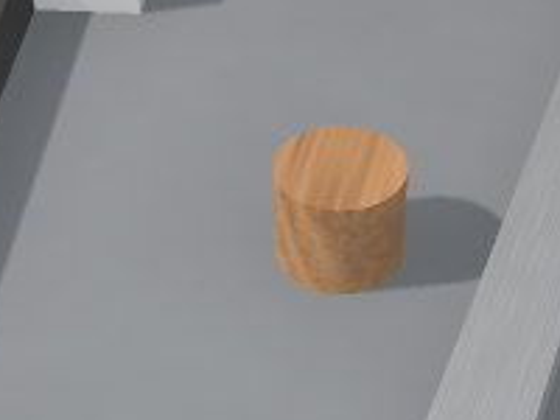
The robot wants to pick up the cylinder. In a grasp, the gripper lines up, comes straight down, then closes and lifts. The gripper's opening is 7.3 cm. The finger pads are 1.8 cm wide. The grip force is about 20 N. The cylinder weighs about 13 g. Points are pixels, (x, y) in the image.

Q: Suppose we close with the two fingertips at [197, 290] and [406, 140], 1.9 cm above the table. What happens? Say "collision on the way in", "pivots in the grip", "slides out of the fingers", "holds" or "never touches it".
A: holds
